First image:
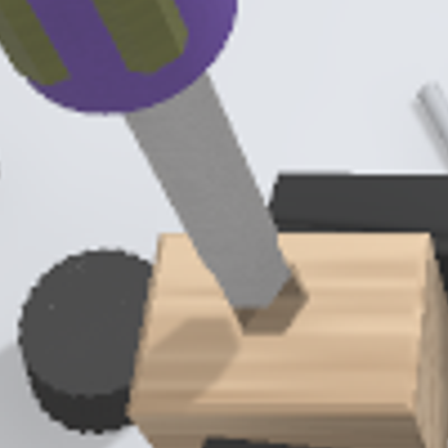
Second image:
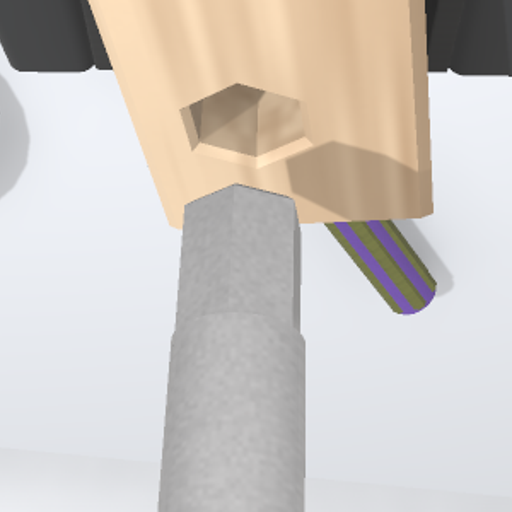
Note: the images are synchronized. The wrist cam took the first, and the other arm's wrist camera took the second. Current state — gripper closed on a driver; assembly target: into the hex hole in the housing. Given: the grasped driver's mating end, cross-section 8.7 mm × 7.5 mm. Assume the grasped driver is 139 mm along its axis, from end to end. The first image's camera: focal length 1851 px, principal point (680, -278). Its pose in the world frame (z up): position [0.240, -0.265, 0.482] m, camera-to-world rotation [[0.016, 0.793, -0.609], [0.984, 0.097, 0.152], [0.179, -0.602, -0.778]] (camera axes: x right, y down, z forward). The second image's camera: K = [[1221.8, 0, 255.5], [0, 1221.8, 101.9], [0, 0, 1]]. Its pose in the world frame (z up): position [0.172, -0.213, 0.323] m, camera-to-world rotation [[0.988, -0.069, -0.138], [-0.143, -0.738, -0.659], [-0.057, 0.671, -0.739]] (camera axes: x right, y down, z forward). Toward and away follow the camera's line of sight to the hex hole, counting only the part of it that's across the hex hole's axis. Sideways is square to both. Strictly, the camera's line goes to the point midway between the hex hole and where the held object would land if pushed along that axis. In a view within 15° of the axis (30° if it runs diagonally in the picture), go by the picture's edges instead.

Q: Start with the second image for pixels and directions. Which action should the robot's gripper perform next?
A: It's lined up and straight, so slide it straight in.
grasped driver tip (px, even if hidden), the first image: (254, 275)
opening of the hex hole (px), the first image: (266, 298)
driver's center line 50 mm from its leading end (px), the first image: (159, 80)
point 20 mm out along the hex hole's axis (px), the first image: (234, 233)
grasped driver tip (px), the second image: (244, 213)
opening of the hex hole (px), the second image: (247, 127)
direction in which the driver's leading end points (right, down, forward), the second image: [0.03, -0.79, 0.61]
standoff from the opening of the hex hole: 7.4 mm
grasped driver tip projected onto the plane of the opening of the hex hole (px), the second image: (247, 127)
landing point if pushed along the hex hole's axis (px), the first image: (266, 298)
